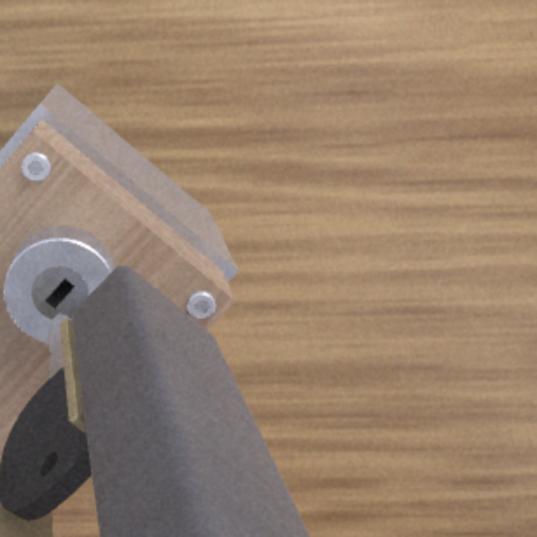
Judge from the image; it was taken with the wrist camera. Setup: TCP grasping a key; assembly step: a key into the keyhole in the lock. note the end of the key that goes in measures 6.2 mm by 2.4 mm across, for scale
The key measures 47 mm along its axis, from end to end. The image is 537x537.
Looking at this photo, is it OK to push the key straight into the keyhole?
No. Tilt the key's tail end 5 deg to the left and 13 deg nearer to the camera, pivoting on its tip. Shift the key 1.1 mm to the left and 2.3 mm nearer to the camera. Then slide it straight in.
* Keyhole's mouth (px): (59, 293)
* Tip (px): (60, 319)
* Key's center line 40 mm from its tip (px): (57, 463)
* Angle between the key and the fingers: 9 deg
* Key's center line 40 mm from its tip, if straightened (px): (43, 410)
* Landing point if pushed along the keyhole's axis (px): (62, 304)
